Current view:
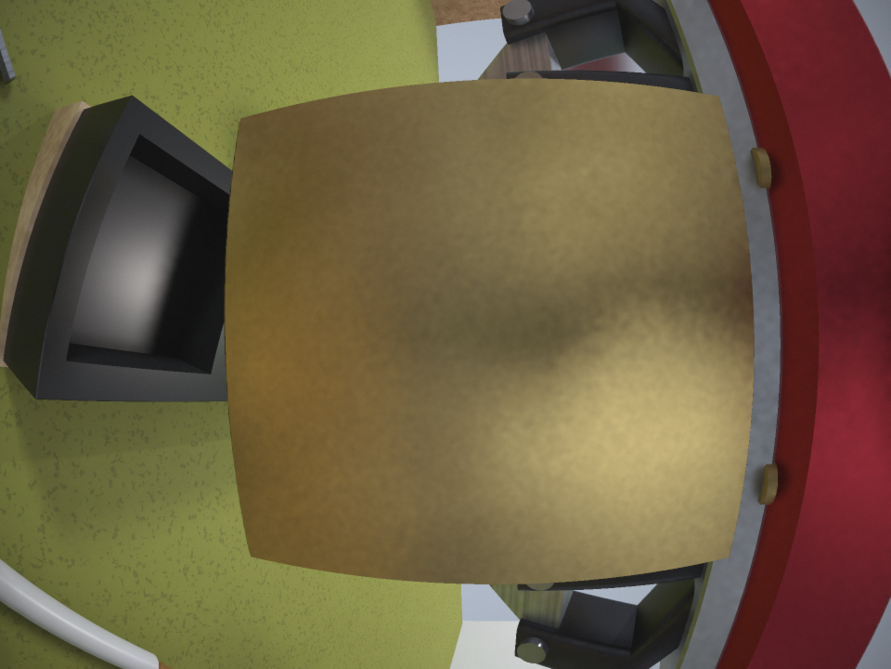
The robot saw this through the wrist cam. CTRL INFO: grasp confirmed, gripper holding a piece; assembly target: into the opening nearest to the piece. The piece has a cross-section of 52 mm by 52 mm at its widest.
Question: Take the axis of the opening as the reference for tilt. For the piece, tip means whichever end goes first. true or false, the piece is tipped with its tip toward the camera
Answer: true
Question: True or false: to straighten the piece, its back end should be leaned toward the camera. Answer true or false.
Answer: true
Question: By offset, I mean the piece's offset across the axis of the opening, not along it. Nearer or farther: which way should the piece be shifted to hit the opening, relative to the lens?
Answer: Farther
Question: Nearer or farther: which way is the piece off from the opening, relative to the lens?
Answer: Nearer
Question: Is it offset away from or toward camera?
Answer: Toward
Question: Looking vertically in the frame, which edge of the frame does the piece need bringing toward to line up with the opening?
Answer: The top edge
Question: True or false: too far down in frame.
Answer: True
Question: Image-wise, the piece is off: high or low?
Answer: Low
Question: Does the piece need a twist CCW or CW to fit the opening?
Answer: It needs a 7° twist CW.
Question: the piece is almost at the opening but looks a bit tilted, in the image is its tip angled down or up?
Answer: its tip is angled down.
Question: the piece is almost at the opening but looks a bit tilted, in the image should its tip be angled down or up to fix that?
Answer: its tip should be angled up.
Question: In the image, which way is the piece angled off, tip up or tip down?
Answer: Tip down
